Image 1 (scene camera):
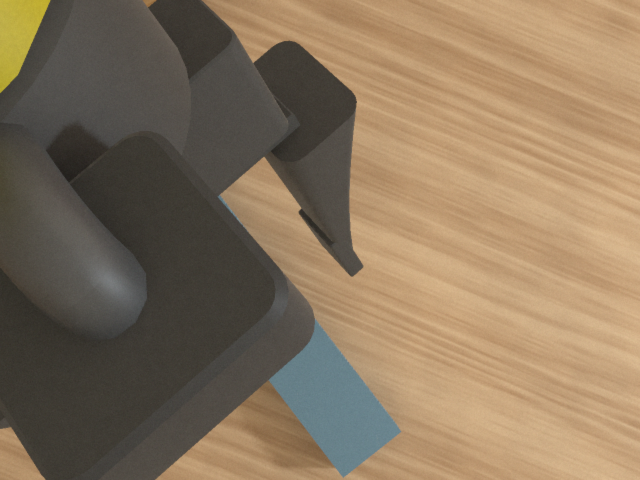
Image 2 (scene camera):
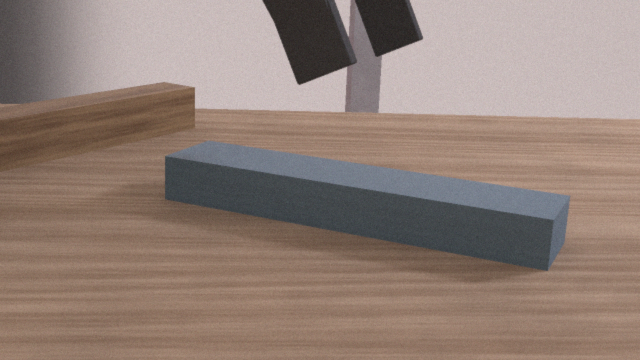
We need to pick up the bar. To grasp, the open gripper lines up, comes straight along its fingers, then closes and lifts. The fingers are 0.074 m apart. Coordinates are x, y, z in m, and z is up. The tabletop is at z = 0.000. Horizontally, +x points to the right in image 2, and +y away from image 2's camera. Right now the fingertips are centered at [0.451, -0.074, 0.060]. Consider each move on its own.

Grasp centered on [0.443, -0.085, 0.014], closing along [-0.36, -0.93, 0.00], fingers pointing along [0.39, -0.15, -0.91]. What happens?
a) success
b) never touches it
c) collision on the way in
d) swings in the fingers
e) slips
a

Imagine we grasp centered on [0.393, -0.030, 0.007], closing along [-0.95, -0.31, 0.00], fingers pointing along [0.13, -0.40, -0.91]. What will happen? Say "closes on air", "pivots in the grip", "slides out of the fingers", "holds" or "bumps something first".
slides out of the fingers

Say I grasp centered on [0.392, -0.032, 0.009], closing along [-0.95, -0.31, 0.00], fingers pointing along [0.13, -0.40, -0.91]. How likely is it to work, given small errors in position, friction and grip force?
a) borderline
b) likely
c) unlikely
c

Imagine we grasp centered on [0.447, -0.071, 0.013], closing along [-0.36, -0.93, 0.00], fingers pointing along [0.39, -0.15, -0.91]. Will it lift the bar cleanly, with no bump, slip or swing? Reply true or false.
true

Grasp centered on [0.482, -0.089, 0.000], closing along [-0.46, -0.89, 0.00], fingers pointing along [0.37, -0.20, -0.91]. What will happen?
A finger hits the table on the way in.

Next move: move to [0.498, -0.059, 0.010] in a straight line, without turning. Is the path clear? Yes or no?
No

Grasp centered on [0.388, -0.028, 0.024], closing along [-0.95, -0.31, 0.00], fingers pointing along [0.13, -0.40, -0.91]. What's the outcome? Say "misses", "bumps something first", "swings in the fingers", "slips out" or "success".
misses

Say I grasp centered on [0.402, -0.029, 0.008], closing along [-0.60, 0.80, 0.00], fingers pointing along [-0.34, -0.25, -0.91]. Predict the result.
A finger hits the bar on the way in.

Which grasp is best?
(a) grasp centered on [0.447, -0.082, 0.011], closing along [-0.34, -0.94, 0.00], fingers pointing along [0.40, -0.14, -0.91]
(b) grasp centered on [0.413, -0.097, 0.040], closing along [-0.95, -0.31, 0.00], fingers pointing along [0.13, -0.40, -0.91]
(a)

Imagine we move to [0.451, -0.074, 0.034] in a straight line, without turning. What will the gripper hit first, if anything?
Nothing
